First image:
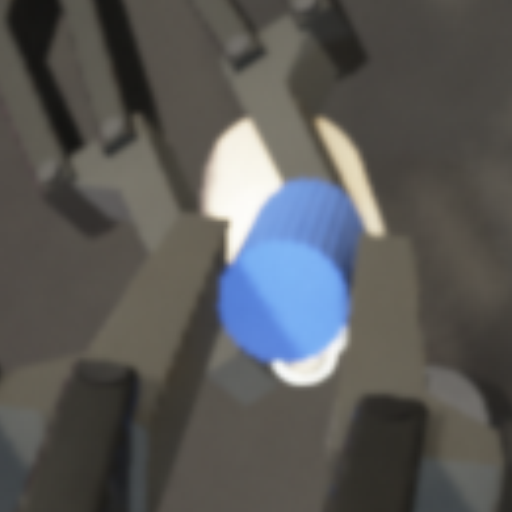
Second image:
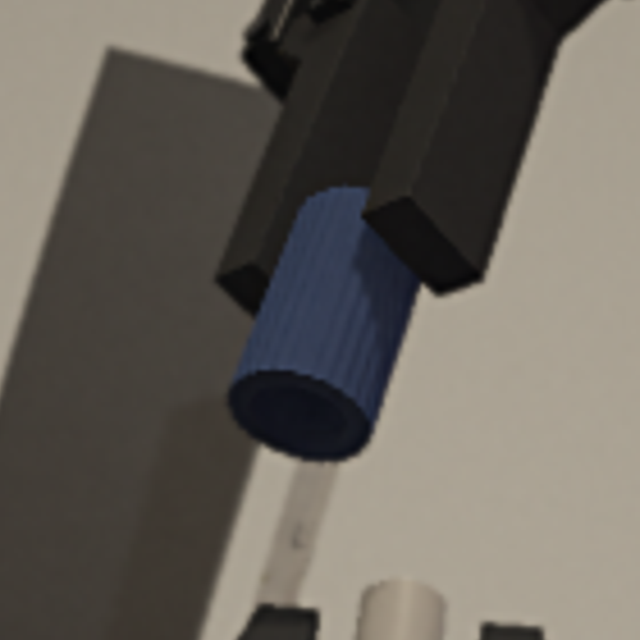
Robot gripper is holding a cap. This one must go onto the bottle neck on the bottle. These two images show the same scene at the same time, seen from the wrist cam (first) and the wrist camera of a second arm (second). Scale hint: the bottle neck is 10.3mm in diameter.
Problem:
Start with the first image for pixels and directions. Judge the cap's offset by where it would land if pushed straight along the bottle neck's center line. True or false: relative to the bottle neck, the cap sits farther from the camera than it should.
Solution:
False

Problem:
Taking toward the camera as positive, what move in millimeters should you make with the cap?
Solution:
-23 mm

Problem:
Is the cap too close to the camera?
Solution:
Yes.

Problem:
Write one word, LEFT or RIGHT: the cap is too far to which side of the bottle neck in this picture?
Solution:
RIGHT

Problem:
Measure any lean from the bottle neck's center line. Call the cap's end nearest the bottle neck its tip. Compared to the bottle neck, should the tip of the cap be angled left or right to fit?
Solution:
Left.

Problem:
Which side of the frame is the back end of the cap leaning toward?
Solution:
Left

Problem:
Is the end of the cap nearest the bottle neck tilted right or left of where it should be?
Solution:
right
